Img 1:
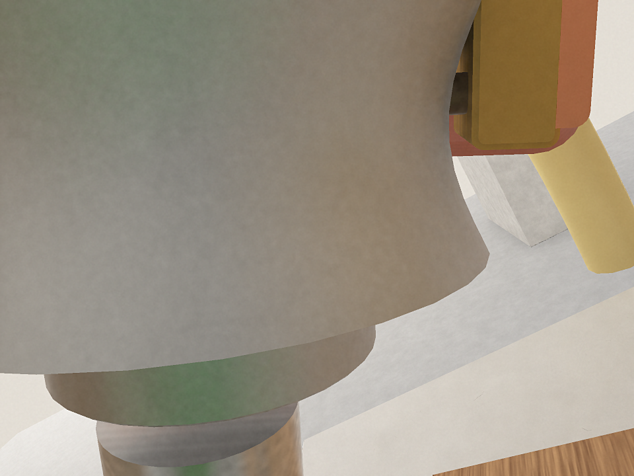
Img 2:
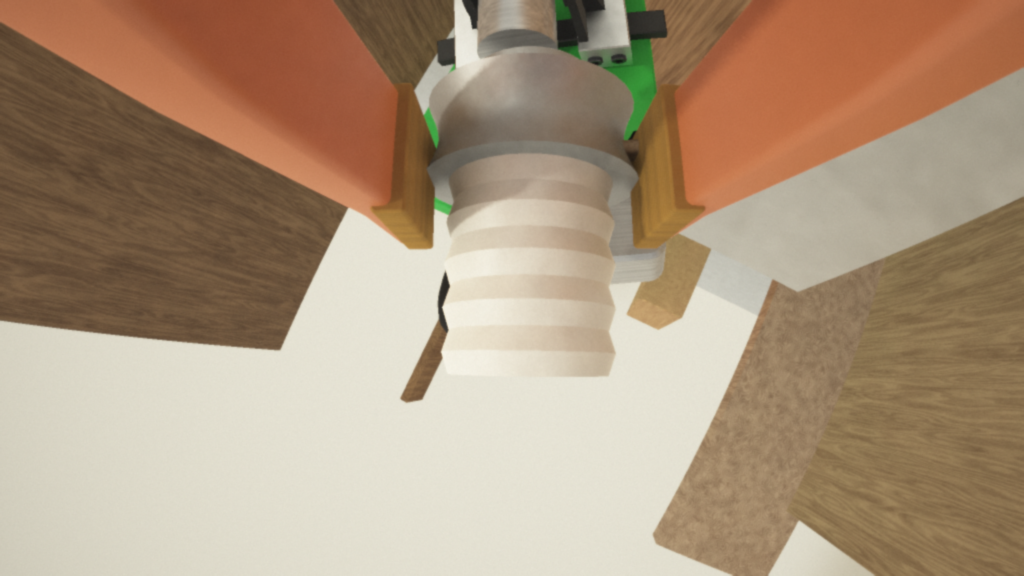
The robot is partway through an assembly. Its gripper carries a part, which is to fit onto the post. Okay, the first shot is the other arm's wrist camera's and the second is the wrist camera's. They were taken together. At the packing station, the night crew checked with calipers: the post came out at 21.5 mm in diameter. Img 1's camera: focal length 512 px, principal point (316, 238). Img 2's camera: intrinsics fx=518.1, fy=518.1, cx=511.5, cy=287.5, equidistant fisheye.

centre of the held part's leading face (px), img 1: (219, 341)
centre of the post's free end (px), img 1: (201, 402)
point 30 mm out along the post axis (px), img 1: (170, 122)
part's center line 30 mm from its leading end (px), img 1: (185, 30)
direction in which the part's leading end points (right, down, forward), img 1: [0.07, 0.98, 0.20]
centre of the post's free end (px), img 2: (517, 51)
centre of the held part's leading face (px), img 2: (531, 79)
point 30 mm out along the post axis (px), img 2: (518, 153)
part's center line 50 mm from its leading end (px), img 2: (529, 265)
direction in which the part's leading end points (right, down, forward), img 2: [0.02, -0.99, 0.16]
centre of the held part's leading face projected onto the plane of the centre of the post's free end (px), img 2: (530, 54)
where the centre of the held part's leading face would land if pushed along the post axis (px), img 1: (226, 412)

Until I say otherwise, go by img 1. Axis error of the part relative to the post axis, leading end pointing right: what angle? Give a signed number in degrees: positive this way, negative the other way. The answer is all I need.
0.5

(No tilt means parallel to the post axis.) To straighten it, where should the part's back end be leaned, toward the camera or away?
It should be leaned toward the camera.

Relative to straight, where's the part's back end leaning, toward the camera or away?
It's leaning away from the camera.

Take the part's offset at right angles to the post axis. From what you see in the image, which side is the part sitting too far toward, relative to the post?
The right

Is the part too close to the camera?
Yes.

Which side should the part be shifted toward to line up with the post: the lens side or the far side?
the far side
